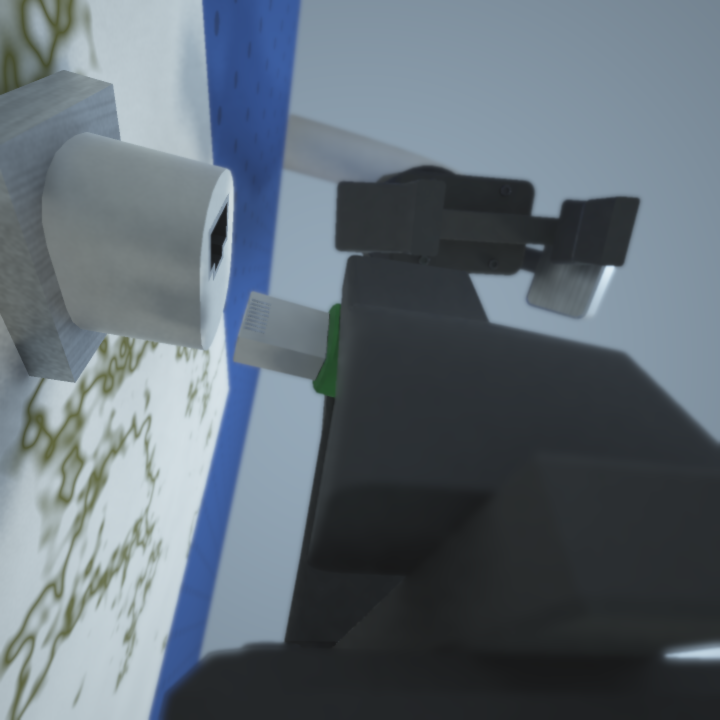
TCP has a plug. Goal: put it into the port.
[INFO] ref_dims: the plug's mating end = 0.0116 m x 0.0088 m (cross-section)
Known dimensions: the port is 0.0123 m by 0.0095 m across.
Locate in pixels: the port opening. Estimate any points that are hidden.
(218, 235)
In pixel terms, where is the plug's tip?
(241, 325)
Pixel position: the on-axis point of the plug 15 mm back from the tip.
(323, 346)
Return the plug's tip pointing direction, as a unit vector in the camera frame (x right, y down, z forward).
[-0.94, -0.24, -0.26]
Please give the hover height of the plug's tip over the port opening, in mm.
6.7 mm
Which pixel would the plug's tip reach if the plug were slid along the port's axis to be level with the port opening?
(202, 317)
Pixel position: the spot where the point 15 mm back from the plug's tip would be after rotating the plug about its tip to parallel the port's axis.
(325, 341)
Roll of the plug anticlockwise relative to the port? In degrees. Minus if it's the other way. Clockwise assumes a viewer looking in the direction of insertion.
3
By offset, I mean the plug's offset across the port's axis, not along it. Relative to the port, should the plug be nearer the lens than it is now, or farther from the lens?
Farther
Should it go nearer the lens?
No
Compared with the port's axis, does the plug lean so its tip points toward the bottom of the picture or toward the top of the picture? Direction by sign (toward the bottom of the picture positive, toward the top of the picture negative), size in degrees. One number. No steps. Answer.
-4
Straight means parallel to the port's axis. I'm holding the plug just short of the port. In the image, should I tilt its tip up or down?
Down
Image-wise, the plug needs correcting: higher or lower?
Higher
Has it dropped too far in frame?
Yes
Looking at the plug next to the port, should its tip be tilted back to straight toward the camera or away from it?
Its tip should be tilted back away from the camera.
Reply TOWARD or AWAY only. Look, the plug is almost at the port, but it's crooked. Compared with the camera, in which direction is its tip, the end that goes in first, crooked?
TOWARD
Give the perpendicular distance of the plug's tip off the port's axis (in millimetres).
14.9 mm
